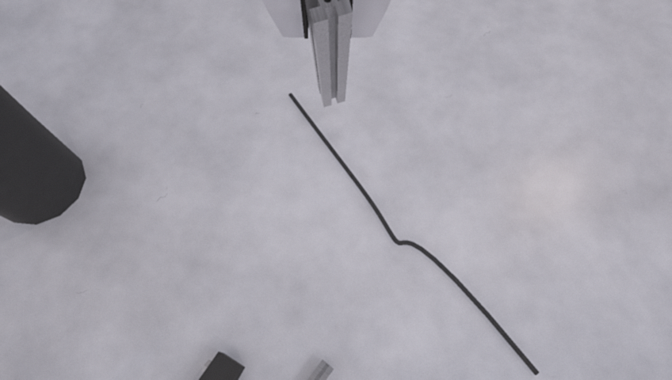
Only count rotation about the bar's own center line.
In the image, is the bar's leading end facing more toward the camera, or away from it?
away

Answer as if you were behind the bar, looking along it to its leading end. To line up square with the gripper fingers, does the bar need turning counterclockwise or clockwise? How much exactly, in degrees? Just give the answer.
clockwise, 16 degrees

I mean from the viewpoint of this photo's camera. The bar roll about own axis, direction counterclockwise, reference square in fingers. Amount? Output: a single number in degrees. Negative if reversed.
16
